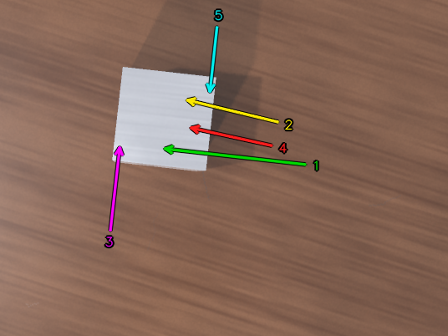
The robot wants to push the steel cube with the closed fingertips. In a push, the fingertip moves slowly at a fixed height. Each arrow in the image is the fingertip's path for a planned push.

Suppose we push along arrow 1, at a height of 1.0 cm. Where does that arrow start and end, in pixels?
From [305, 164] to [165, 148]

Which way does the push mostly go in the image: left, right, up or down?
left

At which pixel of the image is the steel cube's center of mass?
[161, 122]

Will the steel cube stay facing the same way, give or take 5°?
No.
